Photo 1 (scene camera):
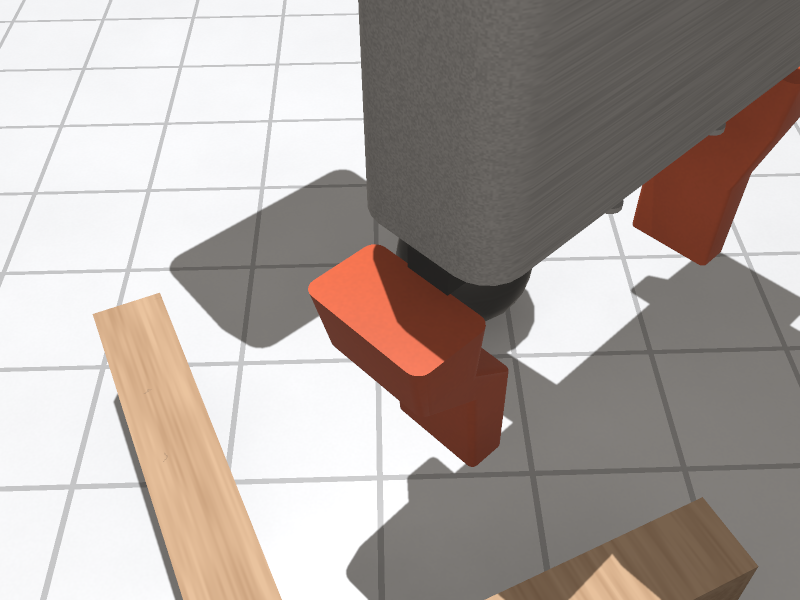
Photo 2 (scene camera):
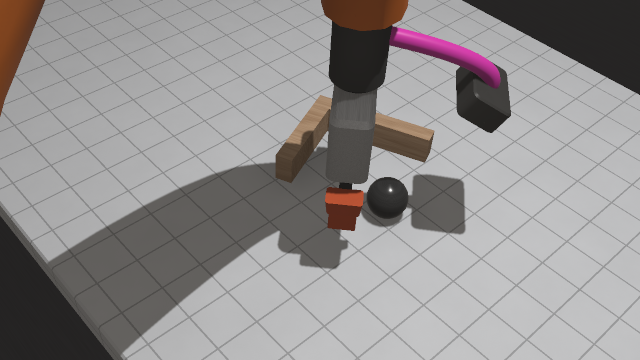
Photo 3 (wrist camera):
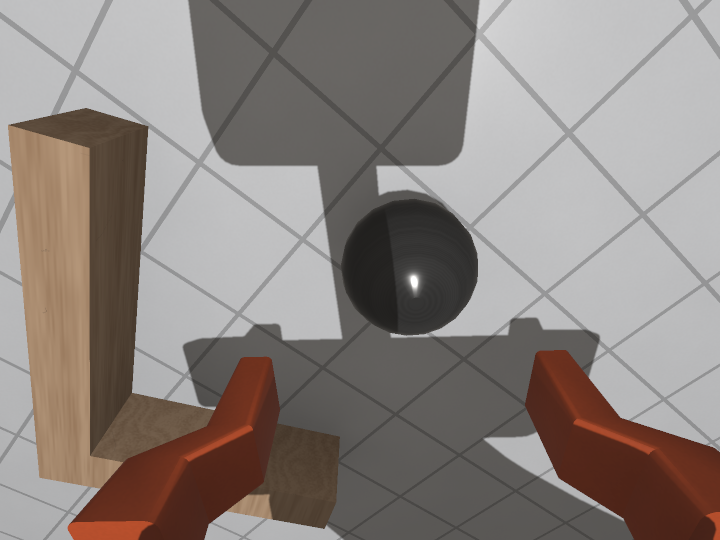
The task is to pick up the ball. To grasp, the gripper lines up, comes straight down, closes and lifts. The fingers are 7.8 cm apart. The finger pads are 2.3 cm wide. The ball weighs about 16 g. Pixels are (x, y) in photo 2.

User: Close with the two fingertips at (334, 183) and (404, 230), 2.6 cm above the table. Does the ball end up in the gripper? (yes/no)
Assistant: no
